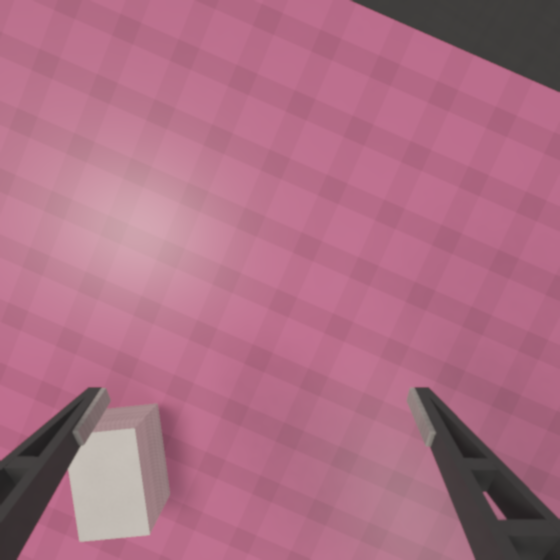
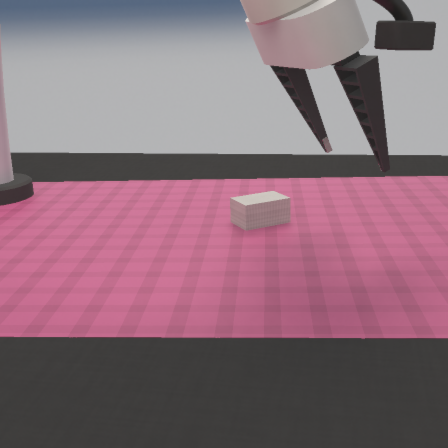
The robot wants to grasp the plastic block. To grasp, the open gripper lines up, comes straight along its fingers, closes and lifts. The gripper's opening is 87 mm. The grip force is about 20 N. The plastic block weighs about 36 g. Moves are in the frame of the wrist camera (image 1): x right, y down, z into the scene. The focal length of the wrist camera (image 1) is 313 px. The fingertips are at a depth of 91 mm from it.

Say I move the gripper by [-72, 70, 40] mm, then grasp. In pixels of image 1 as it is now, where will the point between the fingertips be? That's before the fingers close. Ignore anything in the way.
[91, 526]

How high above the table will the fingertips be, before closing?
35 mm

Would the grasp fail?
Yes
